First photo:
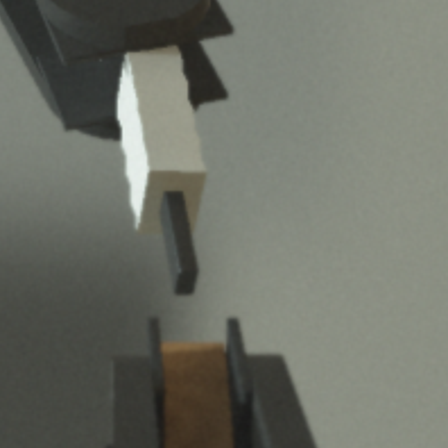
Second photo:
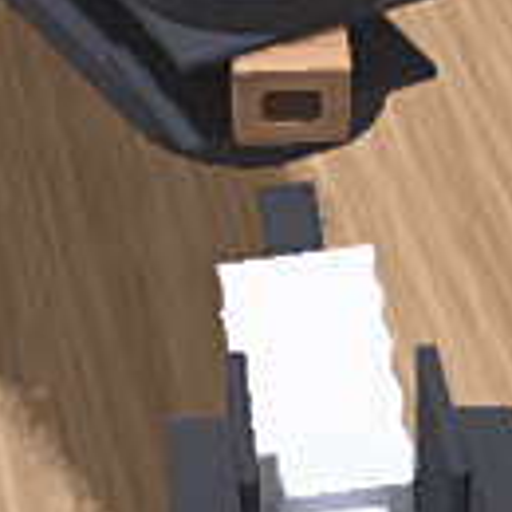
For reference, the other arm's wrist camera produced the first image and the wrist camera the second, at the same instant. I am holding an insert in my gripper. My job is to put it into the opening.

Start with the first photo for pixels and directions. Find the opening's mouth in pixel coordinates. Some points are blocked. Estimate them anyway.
(189, 367)
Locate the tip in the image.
(186, 283)
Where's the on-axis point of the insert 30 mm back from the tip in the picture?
(151, 101)
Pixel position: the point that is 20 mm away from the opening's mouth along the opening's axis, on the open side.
(180, 225)
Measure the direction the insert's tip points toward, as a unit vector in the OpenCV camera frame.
[0.10, 0.67, -0.74]
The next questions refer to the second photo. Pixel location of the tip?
(286, 197)
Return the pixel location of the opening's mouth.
(292, 106)
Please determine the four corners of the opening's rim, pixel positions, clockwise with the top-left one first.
(261, 92), (324, 90), (324, 121), (261, 123)
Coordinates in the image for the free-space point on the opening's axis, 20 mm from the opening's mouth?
(312, 283)
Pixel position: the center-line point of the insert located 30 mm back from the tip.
(326, 472)
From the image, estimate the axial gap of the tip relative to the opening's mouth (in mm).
10 mm
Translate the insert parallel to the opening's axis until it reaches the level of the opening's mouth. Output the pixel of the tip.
(277, 109)
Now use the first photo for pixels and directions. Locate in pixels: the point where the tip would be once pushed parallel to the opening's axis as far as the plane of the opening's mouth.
(191, 361)
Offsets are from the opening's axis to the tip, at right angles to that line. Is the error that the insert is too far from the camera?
No
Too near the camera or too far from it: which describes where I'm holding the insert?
Too near the camera.
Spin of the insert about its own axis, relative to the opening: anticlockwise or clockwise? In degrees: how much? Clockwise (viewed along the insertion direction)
Anticlockwise, 6°
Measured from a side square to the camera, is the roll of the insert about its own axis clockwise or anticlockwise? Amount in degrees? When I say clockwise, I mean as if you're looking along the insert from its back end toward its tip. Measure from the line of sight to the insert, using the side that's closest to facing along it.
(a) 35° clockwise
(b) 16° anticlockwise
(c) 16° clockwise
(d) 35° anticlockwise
b
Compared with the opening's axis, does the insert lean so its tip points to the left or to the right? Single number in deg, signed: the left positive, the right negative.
-6
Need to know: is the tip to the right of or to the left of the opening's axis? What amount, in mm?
0 mm
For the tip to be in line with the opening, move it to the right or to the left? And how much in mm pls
0 mm
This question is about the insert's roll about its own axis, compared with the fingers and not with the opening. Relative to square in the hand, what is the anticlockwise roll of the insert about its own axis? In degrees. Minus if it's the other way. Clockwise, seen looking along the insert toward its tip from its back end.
6
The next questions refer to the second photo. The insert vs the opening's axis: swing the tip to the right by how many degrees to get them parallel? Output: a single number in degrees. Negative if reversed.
1
